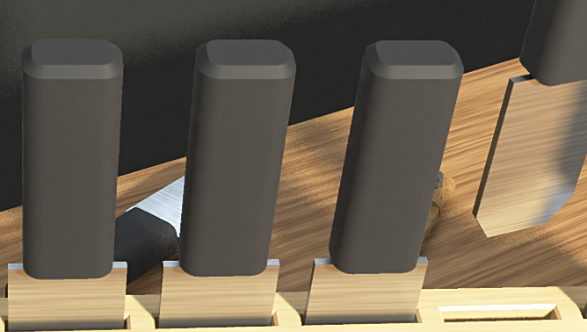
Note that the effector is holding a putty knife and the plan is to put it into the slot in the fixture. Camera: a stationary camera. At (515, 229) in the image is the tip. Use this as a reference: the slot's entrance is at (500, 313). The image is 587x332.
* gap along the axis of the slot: 22.1 mm
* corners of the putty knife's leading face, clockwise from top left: (485, 234), (542, 221), (544, 223), (487, 237)
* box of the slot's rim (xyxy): [441, 306, 558, 320]

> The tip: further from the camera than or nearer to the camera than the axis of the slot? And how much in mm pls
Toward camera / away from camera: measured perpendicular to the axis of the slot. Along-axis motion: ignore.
further, 6.1 mm

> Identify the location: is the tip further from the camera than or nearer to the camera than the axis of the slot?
further

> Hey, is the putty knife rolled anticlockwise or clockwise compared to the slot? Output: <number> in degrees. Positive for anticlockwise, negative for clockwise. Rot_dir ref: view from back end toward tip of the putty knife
16.8
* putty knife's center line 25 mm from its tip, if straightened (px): (539, 149)
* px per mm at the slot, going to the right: 4.2
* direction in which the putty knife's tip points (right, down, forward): [-0.09, 0.76, 0.65]
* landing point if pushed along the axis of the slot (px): (495, 294)
